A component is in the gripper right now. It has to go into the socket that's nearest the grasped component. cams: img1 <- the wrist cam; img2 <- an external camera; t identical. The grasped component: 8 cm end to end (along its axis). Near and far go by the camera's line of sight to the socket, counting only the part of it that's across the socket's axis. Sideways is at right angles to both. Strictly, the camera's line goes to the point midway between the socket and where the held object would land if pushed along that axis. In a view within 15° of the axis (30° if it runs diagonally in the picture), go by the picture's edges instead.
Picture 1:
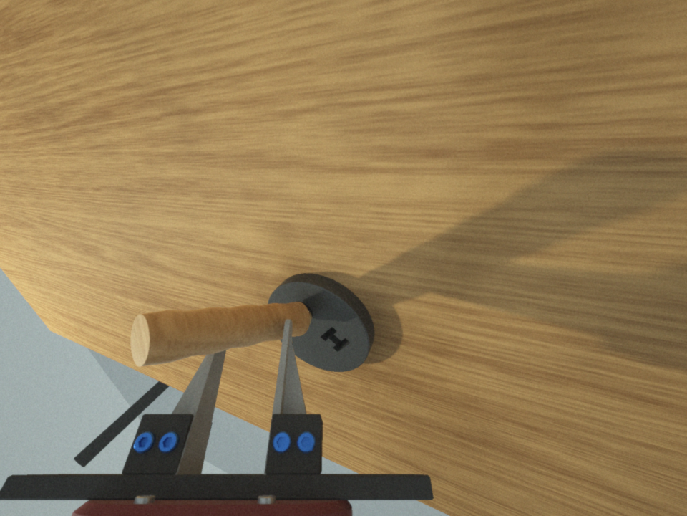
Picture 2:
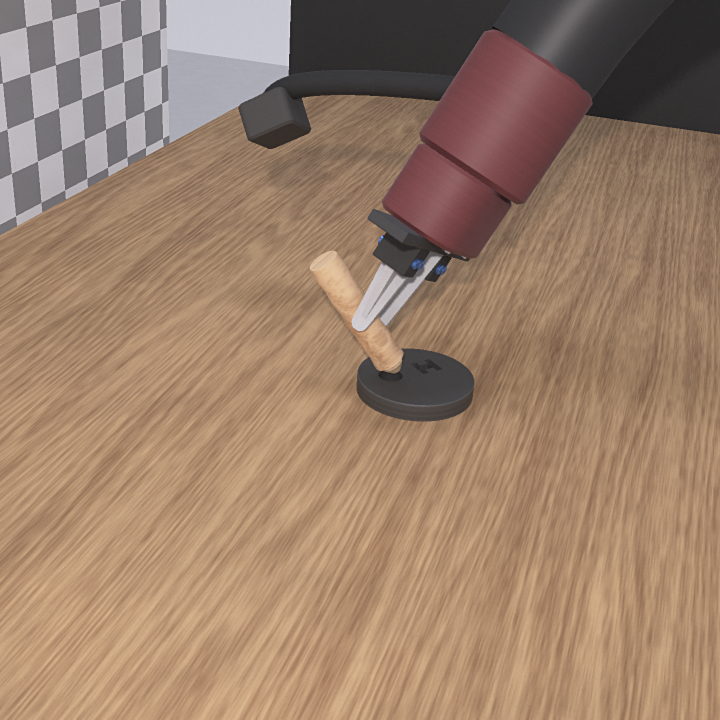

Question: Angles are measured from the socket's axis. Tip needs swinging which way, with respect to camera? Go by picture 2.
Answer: Toward the camera.

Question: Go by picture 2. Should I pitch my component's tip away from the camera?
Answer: No.

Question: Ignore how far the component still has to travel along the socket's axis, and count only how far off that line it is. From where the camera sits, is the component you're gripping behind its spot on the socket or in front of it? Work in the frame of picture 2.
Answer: Behind

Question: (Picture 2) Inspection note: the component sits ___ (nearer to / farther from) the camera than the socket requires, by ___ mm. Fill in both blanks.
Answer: Farther from, 3.8 mm

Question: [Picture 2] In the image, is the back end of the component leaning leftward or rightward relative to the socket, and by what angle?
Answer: Leftward, 32.9°

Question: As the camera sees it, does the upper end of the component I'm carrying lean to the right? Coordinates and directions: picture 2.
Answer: No

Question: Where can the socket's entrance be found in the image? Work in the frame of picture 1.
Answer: (302, 311)

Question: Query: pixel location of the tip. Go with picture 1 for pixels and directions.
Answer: (307, 317)

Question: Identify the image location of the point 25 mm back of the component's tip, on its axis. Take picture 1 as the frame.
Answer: (272, 322)

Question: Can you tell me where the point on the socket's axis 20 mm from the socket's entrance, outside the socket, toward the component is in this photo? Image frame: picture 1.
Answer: (282, 335)

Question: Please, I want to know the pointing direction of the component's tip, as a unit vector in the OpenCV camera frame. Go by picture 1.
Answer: [0.61, 0.07, 0.79]

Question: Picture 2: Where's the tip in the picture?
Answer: (395, 369)

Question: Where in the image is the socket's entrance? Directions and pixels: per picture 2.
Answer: (390, 375)

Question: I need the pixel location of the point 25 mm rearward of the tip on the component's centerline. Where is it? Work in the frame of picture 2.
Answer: (374, 337)

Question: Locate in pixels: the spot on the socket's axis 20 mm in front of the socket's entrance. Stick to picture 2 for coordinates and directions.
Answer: (393, 344)

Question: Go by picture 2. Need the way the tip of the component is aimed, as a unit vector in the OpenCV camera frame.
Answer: [0.50, 0.72, 0.48]

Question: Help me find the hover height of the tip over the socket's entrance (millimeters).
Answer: 1.9

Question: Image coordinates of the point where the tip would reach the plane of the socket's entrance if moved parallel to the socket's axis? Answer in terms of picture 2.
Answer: (395, 372)

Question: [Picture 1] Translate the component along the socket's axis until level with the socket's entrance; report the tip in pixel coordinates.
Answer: (309, 315)

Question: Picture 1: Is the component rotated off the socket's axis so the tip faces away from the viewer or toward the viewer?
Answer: Away

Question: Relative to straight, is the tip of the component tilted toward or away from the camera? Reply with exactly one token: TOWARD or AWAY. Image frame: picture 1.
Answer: AWAY

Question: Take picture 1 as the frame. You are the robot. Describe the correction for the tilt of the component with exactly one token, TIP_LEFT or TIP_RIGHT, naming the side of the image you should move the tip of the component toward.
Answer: TIP_LEFT

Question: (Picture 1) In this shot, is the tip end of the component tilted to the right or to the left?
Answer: It's tilted to the right.
